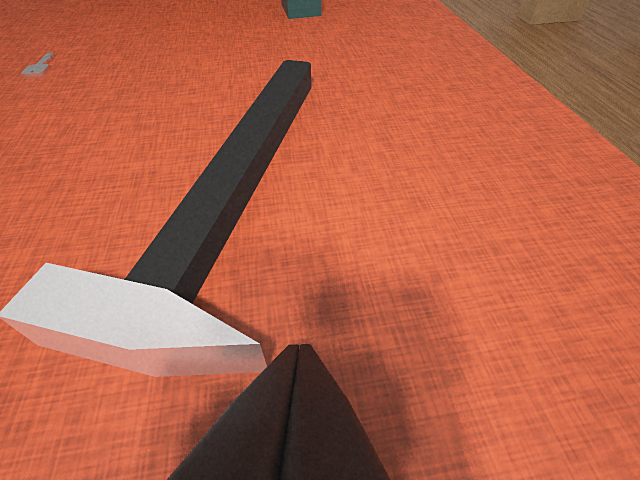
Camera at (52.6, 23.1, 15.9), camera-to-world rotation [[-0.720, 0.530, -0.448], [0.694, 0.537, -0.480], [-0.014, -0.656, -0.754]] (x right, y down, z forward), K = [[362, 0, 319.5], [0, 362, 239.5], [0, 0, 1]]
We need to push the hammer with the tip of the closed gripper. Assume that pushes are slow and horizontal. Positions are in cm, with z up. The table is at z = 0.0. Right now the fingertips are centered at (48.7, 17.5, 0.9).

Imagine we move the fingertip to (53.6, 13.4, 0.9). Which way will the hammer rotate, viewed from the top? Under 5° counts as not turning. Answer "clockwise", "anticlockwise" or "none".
clockwise
